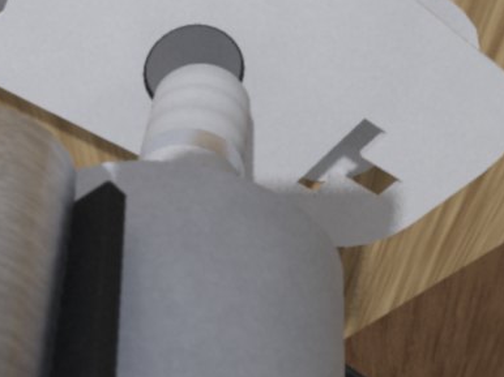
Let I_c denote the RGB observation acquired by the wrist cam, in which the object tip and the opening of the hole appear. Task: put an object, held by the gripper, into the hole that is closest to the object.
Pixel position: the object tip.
x=201, y=104
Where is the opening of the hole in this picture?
x=193, y=75
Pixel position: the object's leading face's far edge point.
x=205, y=139
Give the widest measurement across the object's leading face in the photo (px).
92 px
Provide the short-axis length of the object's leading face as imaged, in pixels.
75 px
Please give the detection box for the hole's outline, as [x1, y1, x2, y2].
[146, 27, 241, 116]
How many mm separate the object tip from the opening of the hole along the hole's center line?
6 mm
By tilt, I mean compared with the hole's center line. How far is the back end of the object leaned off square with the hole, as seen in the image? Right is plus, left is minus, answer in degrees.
-10°
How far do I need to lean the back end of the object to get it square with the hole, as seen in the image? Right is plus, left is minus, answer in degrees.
10°
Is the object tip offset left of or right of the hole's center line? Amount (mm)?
Right, 1 mm
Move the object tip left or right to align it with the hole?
Left
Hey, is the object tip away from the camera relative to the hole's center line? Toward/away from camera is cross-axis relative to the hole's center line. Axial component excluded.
Yes
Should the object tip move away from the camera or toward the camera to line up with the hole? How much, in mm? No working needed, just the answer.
Toward, 2 mm
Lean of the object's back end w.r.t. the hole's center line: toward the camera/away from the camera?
Away
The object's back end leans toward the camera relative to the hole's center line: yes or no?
No
